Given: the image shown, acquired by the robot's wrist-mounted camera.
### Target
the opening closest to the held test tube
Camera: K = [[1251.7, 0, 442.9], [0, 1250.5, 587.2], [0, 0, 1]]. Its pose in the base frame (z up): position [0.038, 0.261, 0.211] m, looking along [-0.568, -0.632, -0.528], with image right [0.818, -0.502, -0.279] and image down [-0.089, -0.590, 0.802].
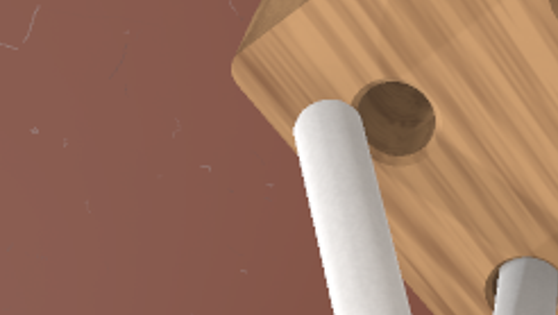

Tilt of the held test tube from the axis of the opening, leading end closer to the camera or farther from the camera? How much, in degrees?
closer, 10 degrees
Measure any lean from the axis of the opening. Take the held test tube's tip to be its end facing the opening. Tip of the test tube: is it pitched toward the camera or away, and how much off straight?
Toward, 10°
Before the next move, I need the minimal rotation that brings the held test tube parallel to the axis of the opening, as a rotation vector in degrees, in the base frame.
[-23, -8, 5]
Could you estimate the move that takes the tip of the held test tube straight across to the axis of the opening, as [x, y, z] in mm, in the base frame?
[6.6, -6.9, -1.3]
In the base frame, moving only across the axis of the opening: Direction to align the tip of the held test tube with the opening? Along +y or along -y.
-y
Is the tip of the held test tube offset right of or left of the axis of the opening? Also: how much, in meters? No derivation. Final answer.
left, 0.0096 m
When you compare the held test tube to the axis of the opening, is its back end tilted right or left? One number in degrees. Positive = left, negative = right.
-23
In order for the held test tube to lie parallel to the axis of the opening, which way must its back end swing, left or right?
left
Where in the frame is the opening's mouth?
x=395, y=123
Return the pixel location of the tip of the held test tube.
x=326, y=123
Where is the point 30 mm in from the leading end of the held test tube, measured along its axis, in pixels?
x=365, y=284
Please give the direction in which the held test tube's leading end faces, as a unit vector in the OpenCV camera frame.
[-0.21, -0.89, 0.41]
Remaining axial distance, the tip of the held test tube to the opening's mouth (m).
0.0059 m
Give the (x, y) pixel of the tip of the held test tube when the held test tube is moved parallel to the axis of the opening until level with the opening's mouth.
x=333, y=103
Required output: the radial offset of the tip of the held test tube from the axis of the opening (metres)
0.0096 m
